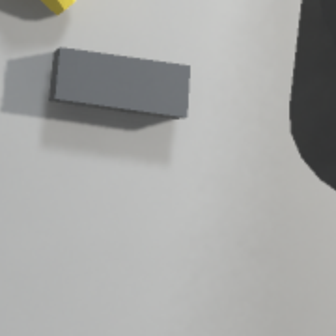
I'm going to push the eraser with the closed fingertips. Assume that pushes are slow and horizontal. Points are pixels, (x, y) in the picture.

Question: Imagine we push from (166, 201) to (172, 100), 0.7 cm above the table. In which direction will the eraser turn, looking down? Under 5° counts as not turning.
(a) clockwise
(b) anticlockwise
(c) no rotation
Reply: b
